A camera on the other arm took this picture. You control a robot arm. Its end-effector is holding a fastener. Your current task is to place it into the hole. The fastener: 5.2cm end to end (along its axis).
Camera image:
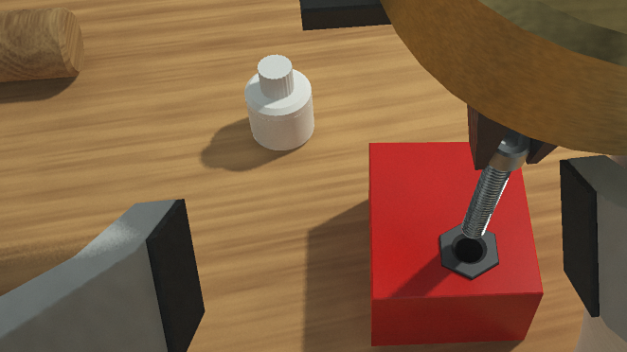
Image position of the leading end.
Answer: (472, 228)

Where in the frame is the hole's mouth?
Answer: (469, 248)

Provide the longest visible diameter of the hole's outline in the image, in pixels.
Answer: 29

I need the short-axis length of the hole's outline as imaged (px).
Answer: 25

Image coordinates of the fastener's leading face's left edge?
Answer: (461, 225)

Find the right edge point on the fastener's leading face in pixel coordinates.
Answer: (484, 231)

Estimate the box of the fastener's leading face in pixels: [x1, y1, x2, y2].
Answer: [461, 218, 484, 239]

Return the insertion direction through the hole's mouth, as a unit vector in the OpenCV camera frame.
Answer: [-0.09, 0.62, 0.78]

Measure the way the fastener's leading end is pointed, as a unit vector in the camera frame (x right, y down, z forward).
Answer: [-0.16, 0.57, 0.81]

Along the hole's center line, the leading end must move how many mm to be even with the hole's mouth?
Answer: 9.0 mm

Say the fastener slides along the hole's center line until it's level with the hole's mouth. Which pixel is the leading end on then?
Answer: (469, 242)

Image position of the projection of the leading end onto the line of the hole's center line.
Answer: (472, 234)

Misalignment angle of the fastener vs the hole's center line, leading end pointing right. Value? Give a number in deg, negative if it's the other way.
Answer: -5

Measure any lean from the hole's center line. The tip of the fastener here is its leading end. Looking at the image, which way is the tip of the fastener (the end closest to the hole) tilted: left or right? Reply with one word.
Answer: left

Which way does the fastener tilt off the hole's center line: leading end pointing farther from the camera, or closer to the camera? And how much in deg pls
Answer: 2° farther

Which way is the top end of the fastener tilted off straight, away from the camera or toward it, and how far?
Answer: Toward the camera, 2 degrees

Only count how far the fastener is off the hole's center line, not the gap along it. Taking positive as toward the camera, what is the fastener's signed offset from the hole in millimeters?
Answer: -2.1 mm

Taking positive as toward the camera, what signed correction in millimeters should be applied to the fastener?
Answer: +2.1 mm
